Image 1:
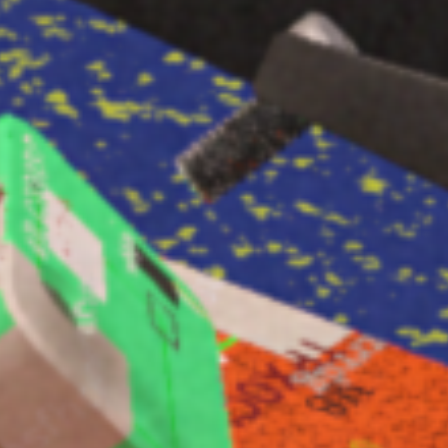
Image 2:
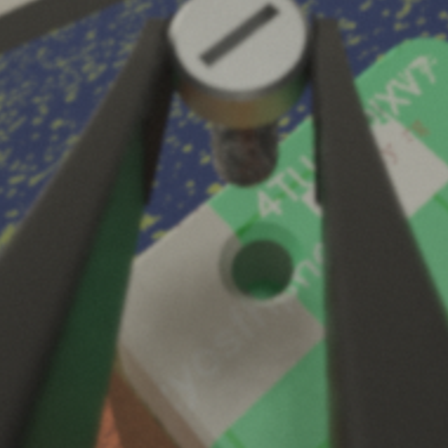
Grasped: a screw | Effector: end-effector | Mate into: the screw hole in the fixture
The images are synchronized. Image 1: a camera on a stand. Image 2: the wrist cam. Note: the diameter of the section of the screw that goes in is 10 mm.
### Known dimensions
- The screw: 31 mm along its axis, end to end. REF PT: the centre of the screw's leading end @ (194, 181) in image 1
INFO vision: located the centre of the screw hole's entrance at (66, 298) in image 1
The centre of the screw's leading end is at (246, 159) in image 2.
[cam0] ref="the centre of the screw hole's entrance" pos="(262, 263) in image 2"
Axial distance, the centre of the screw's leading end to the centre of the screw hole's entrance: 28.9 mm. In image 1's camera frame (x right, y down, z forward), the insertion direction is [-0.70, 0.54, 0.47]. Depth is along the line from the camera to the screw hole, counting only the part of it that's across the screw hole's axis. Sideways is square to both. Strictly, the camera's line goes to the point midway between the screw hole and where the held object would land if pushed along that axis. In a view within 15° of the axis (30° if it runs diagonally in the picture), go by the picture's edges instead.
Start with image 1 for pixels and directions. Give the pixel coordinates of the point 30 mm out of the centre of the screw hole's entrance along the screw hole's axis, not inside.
(209, 186)
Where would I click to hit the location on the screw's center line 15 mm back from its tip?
(269, 122)
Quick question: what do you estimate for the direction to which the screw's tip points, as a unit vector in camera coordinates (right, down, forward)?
[-0.70, 0.54, 0.47]
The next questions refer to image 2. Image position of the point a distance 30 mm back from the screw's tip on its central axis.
(240, 38)
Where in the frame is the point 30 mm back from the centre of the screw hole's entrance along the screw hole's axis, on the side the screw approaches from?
(258, 165)
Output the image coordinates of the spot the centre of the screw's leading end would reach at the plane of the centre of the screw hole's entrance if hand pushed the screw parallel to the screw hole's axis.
(250, 254)
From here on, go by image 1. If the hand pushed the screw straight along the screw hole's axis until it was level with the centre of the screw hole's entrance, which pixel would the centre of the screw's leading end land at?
(56, 289)
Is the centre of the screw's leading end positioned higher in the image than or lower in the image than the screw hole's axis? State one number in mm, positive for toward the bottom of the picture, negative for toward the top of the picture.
-2.1
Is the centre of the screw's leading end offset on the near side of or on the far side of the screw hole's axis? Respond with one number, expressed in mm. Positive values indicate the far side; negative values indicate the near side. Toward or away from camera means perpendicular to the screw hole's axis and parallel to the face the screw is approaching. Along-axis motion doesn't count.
-1.3
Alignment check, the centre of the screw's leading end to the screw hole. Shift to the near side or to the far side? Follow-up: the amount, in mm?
far side, 1.3 mm
